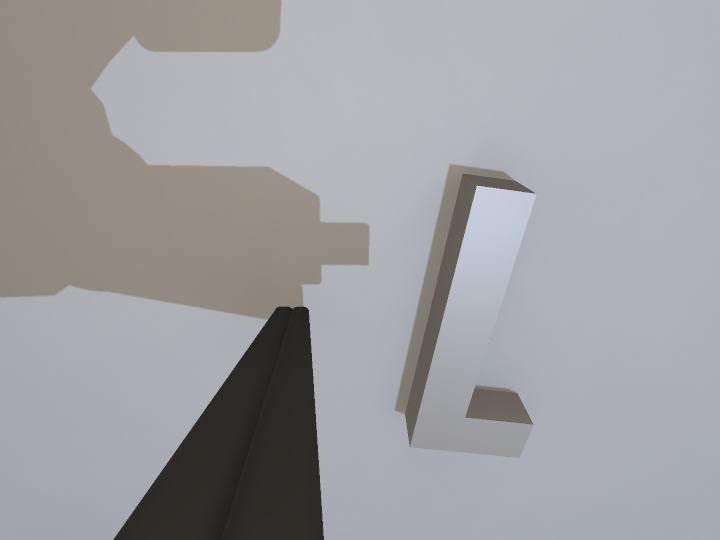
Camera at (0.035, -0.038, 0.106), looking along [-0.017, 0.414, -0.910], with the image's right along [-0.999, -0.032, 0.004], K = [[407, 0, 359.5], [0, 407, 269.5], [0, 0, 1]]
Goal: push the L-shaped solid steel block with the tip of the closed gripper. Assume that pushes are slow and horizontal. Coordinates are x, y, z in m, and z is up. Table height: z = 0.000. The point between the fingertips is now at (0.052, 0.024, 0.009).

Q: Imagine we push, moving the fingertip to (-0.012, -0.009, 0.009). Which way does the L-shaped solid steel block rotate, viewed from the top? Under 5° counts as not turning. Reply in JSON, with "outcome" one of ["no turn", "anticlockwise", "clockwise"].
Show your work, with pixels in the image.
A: The push goes from (294, 323) to (544, 217).
In the image, it goes mostly right.
The center of mass is at (464, 347).
The push's line passes above the center of mass.
Pushing right, above the center of mass, turns it clockwise.
Answer: {"outcome": "clockwise"}

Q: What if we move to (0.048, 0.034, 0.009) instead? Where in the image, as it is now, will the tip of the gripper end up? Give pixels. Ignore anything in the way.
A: (308, 353)

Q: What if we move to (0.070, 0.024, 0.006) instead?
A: (231, 316)
